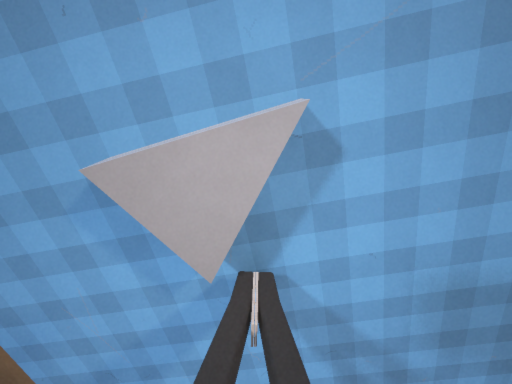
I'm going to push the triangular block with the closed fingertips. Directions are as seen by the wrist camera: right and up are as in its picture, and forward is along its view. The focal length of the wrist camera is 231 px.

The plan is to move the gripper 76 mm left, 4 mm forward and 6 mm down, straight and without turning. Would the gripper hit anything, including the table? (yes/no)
no
